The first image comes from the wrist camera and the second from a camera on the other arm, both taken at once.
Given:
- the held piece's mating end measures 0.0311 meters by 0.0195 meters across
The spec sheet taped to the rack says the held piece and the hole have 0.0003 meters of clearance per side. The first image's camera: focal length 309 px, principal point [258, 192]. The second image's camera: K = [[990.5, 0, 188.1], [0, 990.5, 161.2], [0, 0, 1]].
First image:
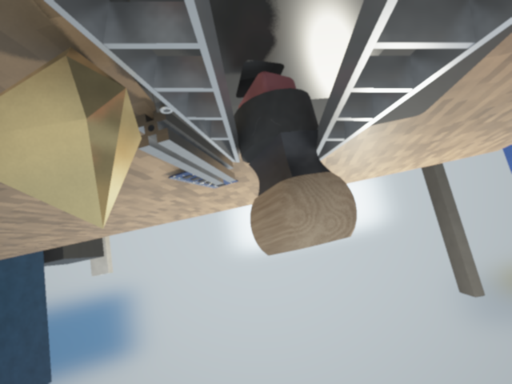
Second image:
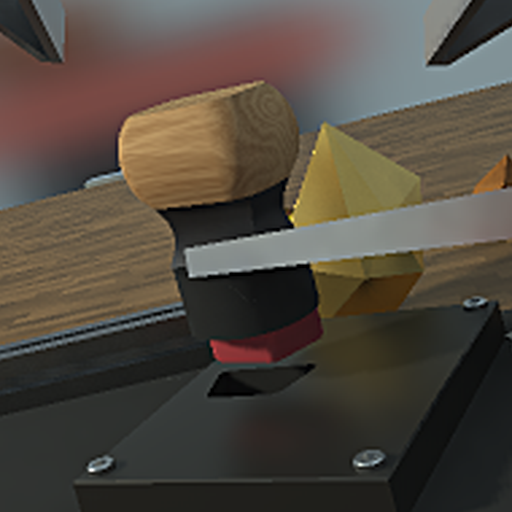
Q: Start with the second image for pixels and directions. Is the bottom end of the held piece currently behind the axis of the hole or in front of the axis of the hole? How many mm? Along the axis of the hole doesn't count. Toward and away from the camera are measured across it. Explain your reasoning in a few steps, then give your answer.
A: The second image: tip at [264, 348], hole at [255, 381]
The first image: tip at [265, 91], hole at [259, 79]
Let g be the gap along the axis, d the offset away from the second image's camera, and s the offset to the right in the second image
s ≈ 4.7 mm
In the second image it looks 8.1 mm out along the axis: 0.95 g + 0.32 d = 8.1
In the first image it looks 1.6 mm across the axis (right is positive): -0.98 d - 0.2 s = 1.6
Solving: g = 9.4 mm, d = -2.6 mm
So: 2.6 mm in front

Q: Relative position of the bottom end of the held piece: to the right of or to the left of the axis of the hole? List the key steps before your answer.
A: Tip at [264, 348], hole at [255, 381]
Gap along the axis ≈ 9.5 mm
Pushed straight in, it lands at [272, 380]
Its miss has a component of 16.7 px to the right
Scale that way ≈ 3.55 px/mm
Offset = 16.7 / 3.55 = 4.7 mm
So: Right

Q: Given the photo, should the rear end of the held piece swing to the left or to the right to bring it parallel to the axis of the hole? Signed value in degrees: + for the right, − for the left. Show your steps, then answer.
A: Tip at [264, 348]
50 mm back along its center line: [216, 178]
If it were straight, that would be at [217, 177]
The difference has a component of 1.8 px to the left
At about 3.65 px/mm, that's 1.8 / 3.65 = 0.5 mm
Its rear end leans asin(0.5 / 50) = 1° that way, so its tip points to the right
So: 1

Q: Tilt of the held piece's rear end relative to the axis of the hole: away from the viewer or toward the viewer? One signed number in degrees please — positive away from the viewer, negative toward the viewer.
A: -2

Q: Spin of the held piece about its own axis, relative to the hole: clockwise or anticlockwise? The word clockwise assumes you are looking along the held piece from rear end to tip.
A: Clockwise

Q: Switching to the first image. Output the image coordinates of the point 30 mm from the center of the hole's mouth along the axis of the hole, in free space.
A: [272, 137]

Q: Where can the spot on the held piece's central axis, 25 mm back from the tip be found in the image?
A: [279, 141]

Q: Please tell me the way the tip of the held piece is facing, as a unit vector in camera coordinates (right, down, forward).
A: [-0.23, -0.96, 0.18]

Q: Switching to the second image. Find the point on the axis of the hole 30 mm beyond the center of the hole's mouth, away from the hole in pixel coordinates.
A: [228, 281]

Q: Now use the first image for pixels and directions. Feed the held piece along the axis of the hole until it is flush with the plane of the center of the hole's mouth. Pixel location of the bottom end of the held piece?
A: [261, 73]

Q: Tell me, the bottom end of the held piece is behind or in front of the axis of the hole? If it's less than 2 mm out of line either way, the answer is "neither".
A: In front

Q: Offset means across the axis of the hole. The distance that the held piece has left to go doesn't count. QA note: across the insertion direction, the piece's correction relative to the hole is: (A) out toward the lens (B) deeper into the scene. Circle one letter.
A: B
